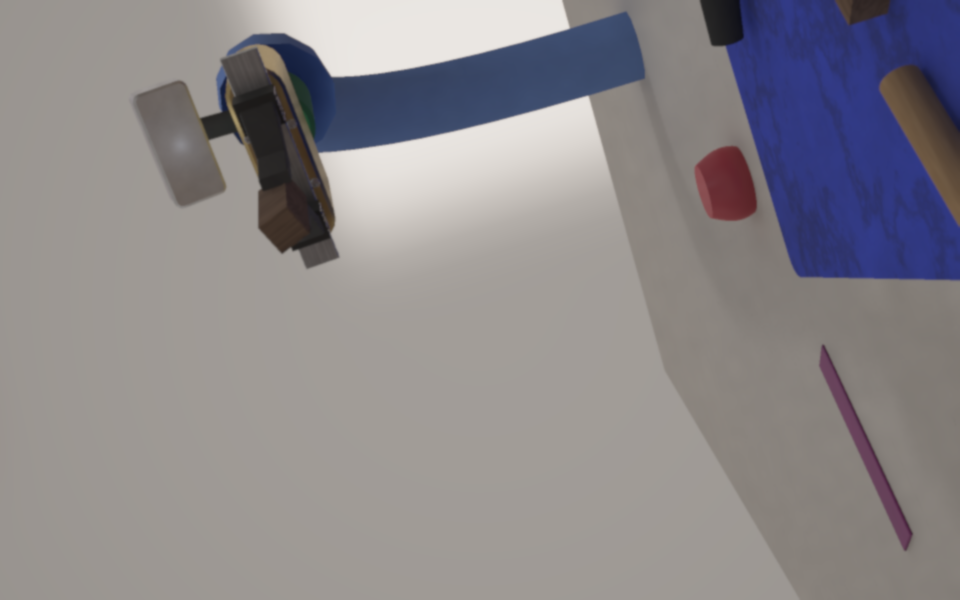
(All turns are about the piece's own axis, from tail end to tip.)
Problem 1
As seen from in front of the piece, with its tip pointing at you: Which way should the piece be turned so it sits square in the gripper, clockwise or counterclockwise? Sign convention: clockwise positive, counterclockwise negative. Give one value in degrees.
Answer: 19
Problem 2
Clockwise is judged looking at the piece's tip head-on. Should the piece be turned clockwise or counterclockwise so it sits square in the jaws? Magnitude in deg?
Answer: Clockwise, 19°
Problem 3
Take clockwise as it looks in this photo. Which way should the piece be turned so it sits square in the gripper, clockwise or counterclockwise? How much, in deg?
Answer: Clockwise, 19°
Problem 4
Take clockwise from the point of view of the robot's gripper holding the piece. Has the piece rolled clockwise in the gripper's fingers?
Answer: Yes
